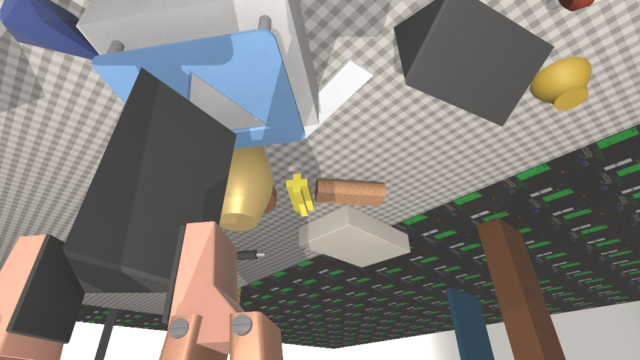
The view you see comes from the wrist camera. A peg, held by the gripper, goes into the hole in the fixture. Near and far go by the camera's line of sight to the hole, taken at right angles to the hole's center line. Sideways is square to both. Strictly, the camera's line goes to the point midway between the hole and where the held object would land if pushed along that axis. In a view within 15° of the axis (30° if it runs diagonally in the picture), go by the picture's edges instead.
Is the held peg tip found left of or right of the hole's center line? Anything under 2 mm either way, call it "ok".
left

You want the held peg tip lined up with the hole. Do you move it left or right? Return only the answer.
right

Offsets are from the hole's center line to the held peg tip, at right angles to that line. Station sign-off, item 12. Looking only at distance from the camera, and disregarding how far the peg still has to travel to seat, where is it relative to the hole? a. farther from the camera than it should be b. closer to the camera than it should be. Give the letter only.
b

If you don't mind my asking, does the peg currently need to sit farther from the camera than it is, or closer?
farther

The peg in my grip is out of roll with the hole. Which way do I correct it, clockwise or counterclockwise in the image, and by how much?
Counterclockwise, by 3°.

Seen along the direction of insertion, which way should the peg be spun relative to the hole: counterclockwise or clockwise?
It should be spun counterclockwise.

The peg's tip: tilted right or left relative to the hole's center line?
right

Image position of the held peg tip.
[175, 114]

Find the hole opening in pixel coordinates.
[216, 115]

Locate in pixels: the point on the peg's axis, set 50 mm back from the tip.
[137, 231]

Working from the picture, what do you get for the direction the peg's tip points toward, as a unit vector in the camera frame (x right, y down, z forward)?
[0.02, -0.85, 0.53]

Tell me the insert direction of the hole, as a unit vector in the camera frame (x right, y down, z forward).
[-0.02, -0.84, 0.54]

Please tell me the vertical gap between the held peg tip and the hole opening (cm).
2.01 cm

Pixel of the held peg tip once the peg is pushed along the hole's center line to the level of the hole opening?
[185, 80]
